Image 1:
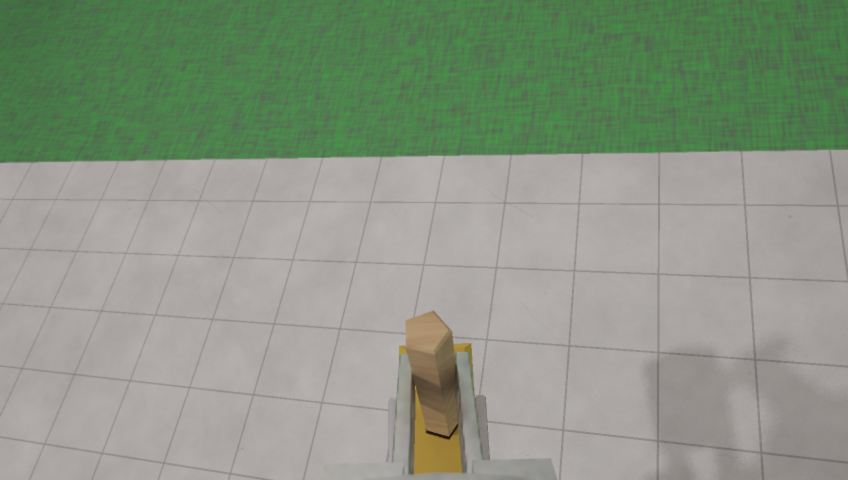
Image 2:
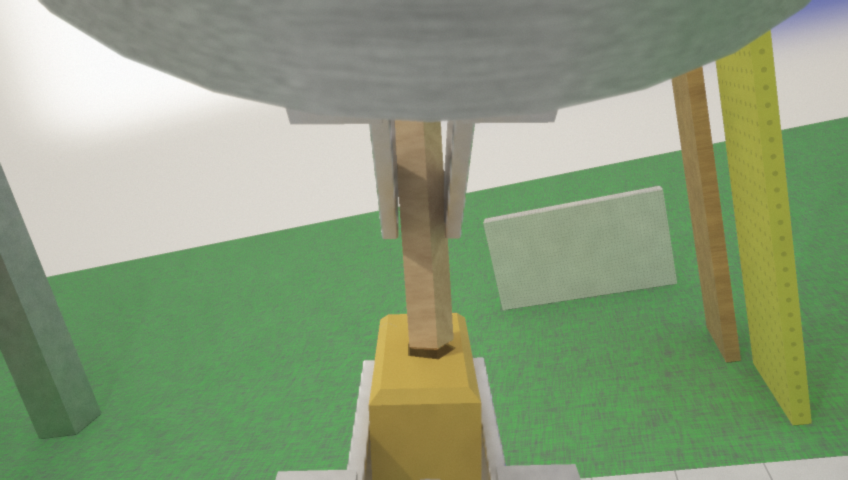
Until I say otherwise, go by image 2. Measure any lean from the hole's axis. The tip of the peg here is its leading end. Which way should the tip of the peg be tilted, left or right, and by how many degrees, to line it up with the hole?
Left, 2 degrees
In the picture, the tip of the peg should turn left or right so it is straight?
left
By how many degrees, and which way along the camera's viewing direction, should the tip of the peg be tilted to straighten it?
5° away from the camera
